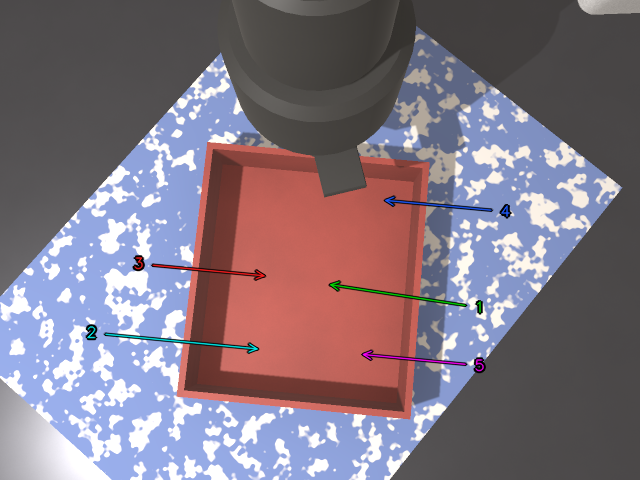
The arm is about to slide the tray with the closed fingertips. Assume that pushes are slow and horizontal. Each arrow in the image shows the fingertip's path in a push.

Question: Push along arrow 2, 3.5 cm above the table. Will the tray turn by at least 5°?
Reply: Yes.
